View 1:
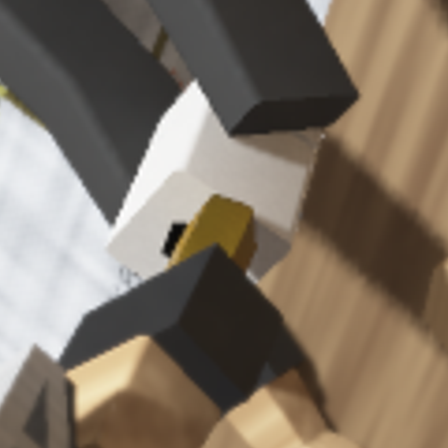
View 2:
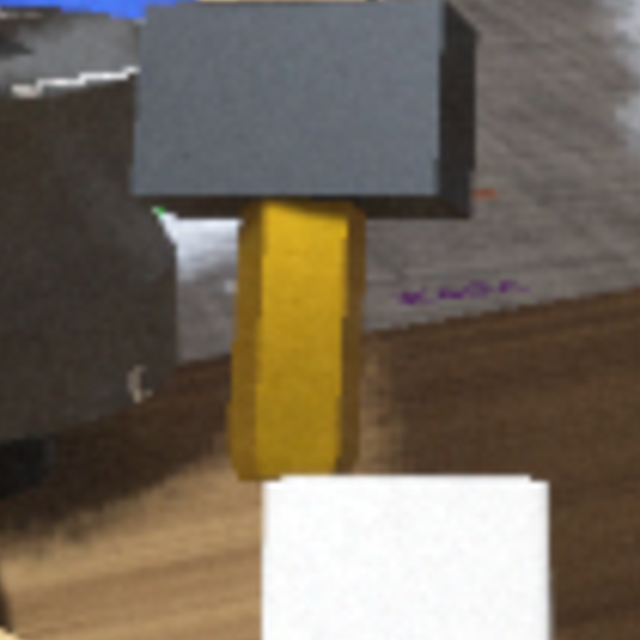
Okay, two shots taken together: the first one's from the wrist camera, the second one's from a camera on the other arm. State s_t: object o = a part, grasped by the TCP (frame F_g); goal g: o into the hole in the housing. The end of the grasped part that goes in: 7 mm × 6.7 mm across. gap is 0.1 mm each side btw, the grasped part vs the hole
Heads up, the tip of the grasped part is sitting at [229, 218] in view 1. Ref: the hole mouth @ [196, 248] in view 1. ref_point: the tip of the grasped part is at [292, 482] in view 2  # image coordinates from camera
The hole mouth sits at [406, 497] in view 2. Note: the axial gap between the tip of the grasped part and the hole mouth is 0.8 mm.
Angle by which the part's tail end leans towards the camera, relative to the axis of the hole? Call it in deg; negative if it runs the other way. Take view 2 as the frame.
4

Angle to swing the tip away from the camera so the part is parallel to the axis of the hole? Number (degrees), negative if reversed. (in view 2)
-4

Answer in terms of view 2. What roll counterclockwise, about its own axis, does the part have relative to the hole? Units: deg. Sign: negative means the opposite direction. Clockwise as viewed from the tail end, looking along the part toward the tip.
-13
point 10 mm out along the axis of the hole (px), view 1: [171, 315]
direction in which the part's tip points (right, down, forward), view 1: [0.38, -0.55, 0.75]
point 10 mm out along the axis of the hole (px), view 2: [406, 308]
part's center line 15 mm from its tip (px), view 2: [304, 199]
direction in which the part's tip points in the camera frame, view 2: [-0.03, 0.95, -0.30]
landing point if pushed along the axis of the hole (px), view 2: [292, 497]
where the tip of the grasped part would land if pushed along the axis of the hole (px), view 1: [231, 214]

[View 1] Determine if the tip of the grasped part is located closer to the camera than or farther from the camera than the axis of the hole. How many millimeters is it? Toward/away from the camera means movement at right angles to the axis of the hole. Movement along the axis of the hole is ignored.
6 mm closer

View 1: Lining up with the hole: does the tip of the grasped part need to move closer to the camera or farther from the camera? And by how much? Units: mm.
6 mm farther
